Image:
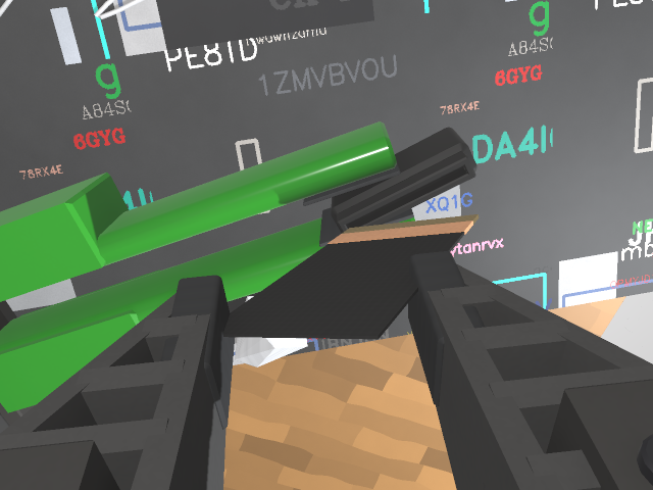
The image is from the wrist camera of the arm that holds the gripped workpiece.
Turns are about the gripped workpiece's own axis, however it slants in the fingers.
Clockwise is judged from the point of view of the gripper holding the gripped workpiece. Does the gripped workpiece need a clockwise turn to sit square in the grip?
yes
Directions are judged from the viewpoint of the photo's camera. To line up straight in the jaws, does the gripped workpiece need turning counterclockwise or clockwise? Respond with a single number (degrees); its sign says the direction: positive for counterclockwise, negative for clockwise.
-9
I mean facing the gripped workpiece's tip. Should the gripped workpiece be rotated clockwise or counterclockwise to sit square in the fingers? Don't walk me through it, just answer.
counterclockwise
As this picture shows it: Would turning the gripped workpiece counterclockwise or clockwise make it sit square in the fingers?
clockwise
